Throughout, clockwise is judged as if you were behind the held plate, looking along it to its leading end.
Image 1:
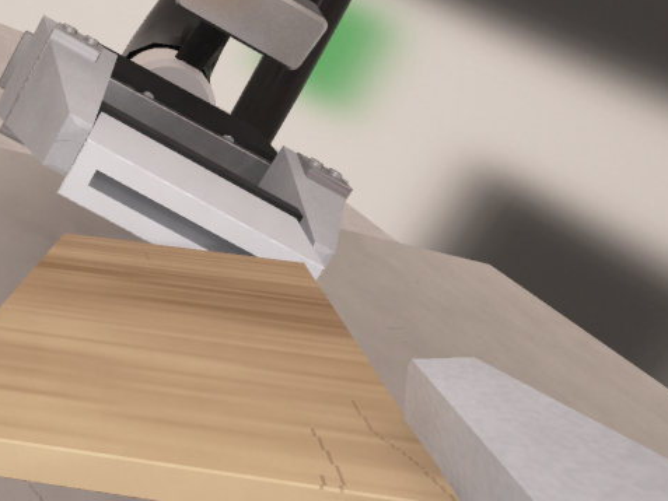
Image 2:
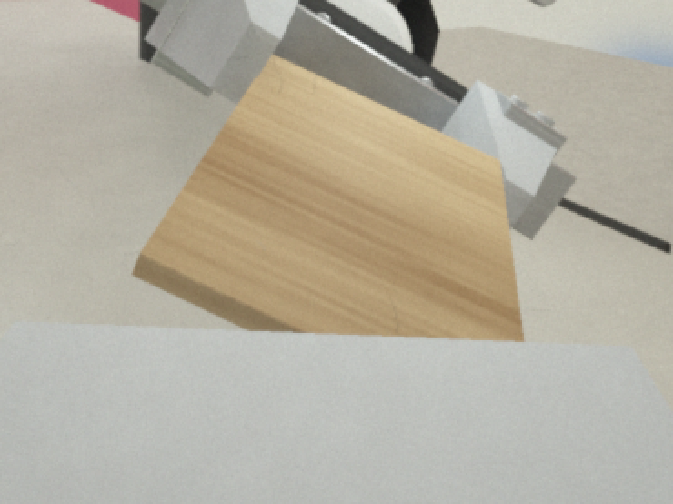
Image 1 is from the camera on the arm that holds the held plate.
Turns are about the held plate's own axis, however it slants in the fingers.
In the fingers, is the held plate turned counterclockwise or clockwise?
clockwise
